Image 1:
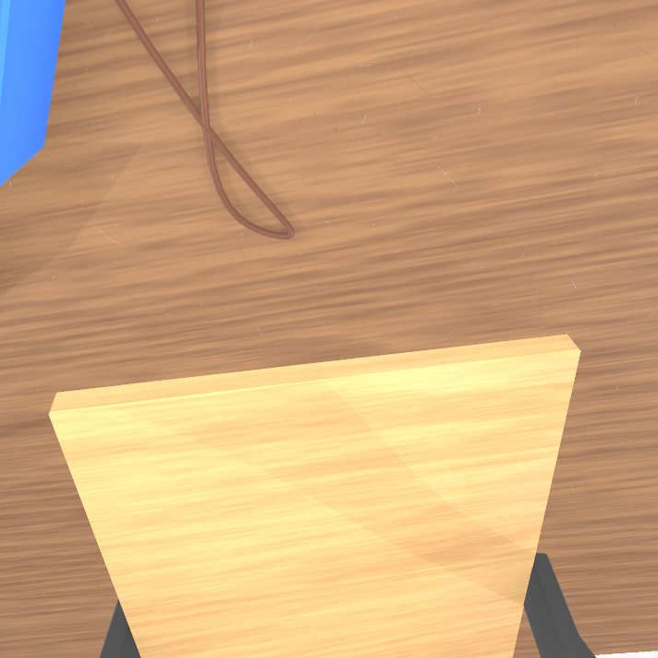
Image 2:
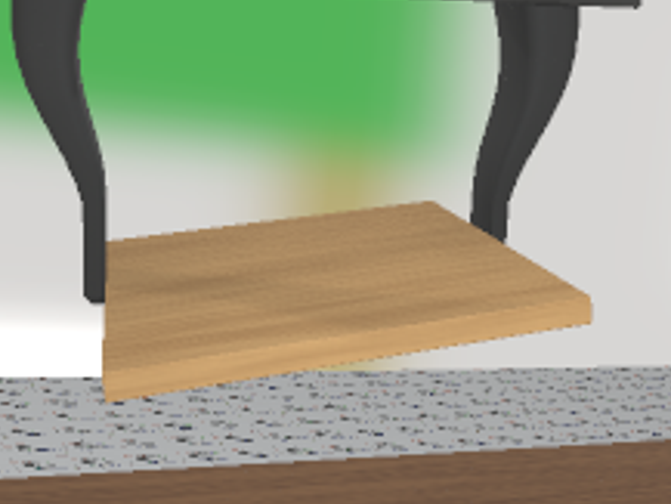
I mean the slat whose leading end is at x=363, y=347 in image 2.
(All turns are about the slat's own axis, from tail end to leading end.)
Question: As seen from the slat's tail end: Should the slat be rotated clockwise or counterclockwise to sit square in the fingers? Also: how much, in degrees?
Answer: Counterclockwise, 6.4°
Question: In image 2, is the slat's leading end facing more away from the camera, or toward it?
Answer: Toward
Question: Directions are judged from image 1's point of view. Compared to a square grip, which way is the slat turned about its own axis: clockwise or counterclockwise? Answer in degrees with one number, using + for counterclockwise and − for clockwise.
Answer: 6.4
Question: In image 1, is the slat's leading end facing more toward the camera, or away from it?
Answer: Toward
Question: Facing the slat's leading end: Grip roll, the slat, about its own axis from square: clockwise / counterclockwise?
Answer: Counterclockwise
